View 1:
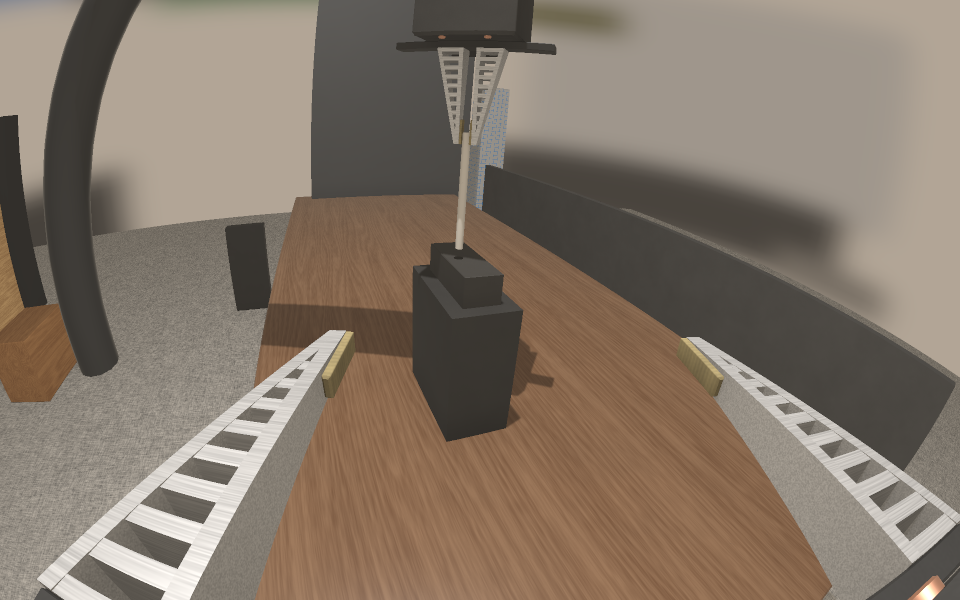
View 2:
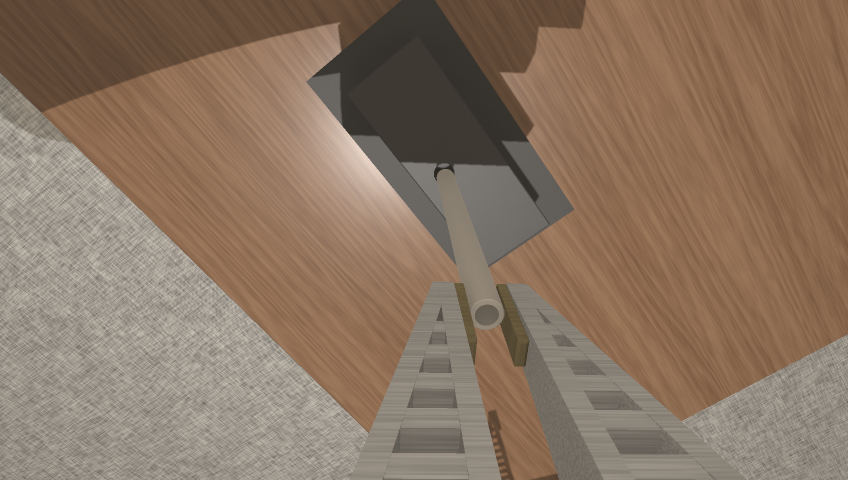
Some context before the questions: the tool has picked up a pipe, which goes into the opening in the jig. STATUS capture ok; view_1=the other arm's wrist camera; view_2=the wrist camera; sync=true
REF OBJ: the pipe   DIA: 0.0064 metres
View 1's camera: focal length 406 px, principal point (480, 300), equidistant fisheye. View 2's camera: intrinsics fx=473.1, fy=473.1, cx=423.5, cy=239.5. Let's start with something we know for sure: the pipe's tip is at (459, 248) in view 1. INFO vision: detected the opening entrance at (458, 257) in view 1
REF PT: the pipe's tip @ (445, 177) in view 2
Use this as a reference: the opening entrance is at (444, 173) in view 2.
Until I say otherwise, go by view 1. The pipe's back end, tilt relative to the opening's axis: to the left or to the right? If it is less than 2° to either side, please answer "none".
none

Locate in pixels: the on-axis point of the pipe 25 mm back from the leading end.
(460, 218)

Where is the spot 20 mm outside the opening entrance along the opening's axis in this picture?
(459, 234)

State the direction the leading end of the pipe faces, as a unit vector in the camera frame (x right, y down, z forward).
[-0.08, 0.91, 0.41]

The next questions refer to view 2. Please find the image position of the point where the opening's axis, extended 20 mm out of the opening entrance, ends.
(448, 188)

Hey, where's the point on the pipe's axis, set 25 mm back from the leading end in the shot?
(451, 198)

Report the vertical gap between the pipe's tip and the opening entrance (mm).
8

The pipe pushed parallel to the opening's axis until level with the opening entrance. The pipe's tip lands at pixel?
(443, 171)

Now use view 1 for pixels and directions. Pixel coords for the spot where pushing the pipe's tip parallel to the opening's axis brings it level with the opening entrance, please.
(458, 257)
